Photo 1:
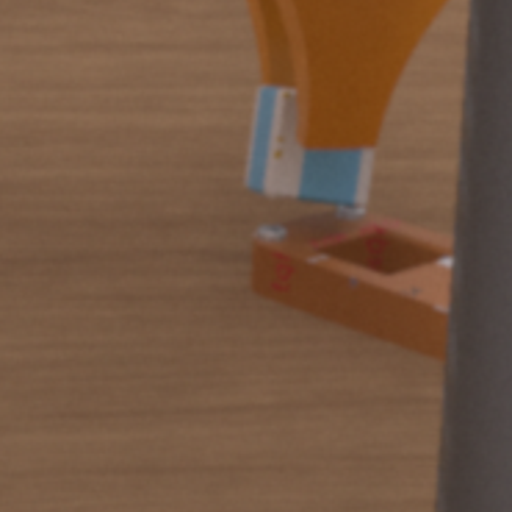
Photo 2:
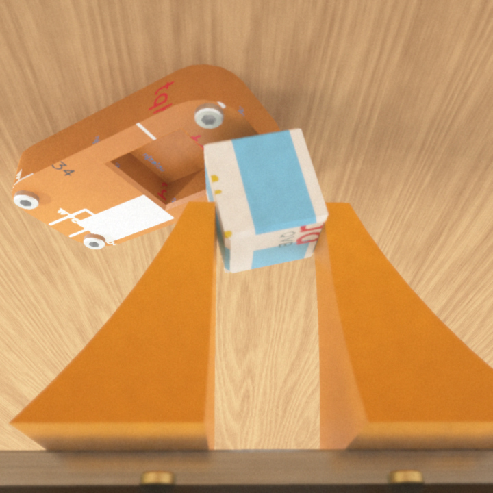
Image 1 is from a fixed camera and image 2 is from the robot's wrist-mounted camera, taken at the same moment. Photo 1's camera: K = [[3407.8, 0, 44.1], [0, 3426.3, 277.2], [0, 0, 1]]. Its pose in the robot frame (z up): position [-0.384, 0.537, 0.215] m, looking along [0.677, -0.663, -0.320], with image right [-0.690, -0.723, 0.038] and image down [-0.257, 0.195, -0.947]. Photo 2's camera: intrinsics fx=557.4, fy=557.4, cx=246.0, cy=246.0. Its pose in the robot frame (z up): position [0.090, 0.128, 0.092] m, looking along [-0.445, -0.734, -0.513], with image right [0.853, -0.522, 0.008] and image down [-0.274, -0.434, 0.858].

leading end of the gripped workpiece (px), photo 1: (304, 199)
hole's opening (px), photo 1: (381, 250)
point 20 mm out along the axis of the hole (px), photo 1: (388, 151)
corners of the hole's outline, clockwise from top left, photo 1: (307, 246), (376, 227), (456, 253), (387, 274)
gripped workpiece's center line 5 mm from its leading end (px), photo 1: (307, 174)
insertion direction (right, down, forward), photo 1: [-0.04, 0.95, 0.32]
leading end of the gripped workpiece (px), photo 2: (249, 159)
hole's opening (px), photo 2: (172, 173)
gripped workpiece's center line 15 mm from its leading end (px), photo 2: (266, 222)
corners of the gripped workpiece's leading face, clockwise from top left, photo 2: (207, 143), (294, 128), (285, 173), (209, 187)
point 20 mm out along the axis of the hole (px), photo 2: (166, 246)
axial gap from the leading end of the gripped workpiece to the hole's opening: 5.0 mm
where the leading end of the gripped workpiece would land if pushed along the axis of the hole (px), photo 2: (249, 142)
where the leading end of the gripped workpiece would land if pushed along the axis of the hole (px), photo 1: (302, 223)

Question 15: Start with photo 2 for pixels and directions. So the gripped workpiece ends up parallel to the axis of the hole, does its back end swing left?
yes

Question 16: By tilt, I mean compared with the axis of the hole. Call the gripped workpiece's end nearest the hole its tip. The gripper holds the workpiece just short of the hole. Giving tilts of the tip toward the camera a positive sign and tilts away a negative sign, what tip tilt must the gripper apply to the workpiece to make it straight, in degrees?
-8°

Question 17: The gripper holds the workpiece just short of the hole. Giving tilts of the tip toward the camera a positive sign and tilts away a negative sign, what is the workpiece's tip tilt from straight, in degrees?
+8°

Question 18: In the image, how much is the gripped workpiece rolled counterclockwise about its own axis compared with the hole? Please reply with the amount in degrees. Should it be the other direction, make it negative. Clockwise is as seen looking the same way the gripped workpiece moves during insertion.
-33

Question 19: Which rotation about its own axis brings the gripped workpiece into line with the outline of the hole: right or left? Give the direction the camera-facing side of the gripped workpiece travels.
left

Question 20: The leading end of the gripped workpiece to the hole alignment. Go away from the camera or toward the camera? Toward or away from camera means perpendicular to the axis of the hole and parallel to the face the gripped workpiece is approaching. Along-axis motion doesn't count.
away
